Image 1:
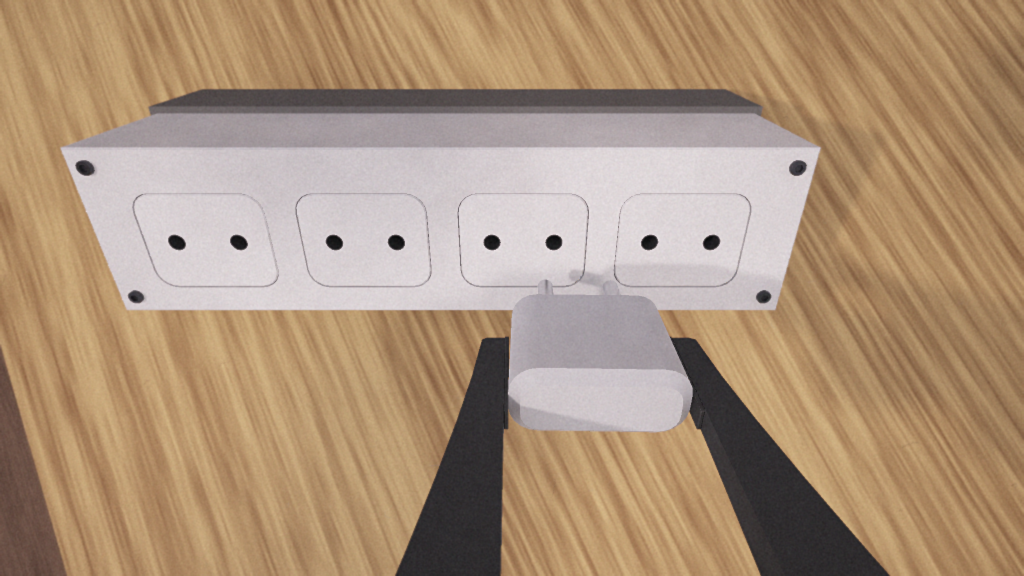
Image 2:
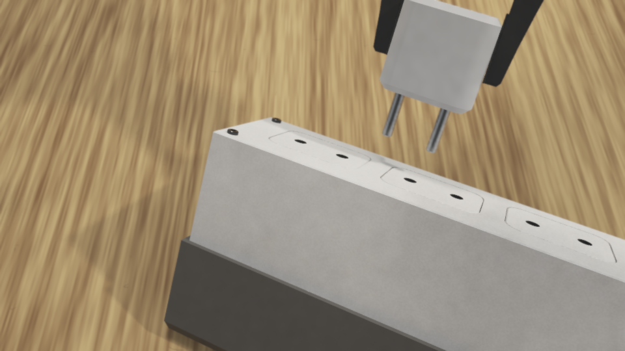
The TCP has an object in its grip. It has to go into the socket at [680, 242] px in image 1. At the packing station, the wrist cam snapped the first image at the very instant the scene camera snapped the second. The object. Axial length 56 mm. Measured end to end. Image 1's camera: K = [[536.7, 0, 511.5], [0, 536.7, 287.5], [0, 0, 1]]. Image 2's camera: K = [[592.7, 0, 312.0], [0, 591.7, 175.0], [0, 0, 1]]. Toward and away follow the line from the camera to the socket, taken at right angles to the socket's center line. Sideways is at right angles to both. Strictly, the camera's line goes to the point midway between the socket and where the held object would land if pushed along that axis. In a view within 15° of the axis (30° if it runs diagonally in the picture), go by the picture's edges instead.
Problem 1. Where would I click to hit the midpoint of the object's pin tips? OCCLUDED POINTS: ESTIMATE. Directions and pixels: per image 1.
(577, 285)
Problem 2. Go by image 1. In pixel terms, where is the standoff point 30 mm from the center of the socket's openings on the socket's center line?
(712, 290)
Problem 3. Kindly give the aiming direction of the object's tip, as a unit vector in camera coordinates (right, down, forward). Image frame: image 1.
[0.02, -0.45, 0.89]
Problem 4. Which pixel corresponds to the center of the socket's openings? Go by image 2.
(321, 148)
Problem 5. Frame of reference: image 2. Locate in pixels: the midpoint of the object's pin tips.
(408, 143)
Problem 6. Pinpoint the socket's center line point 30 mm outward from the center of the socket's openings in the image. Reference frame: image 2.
(340, 78)
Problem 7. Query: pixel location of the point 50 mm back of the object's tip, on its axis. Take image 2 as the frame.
(450, 21)
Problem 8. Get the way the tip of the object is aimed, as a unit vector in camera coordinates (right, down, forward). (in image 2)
[-0.26, 0.91, 0.33]
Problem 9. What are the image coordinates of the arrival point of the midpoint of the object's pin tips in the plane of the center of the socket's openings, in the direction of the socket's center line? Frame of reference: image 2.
(399, 171)
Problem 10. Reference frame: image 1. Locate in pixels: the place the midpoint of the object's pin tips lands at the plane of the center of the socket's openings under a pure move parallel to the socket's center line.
(573, 267)
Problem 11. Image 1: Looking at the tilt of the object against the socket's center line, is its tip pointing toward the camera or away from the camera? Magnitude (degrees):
away, 3 degrees
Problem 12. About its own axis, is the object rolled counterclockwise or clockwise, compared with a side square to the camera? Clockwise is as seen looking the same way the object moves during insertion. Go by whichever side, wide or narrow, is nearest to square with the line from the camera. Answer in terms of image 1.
clockwise
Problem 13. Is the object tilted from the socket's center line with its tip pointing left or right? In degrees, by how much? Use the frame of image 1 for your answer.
0 degrees
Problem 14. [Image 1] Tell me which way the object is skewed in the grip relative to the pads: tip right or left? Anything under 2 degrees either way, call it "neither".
neither
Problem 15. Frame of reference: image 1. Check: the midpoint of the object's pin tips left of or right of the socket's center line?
left
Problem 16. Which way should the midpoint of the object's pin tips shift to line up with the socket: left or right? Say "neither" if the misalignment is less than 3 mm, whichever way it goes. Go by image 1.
right
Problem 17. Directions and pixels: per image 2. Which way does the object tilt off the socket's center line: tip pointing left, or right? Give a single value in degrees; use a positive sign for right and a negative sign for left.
-1
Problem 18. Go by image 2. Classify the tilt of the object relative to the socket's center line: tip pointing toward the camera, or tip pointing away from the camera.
away
